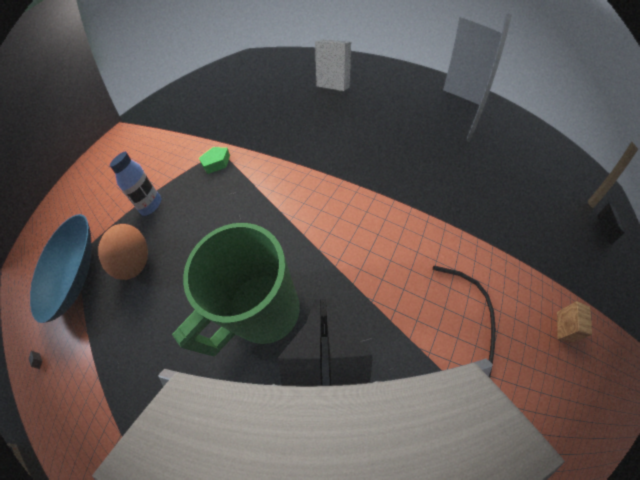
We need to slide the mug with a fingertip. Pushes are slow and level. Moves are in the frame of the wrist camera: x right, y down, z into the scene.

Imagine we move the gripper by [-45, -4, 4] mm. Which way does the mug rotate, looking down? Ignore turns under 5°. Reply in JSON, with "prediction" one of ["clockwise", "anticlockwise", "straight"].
{"prediction": "straight"}

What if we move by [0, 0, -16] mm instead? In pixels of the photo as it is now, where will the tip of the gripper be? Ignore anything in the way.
[323, 316]

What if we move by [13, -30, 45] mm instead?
[337, 260]

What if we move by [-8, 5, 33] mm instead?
[313, 303]

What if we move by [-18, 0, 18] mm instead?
[300, 301]

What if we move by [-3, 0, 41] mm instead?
[319, 295]

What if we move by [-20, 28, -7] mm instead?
[295, 347]

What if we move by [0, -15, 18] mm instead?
[323, 283]
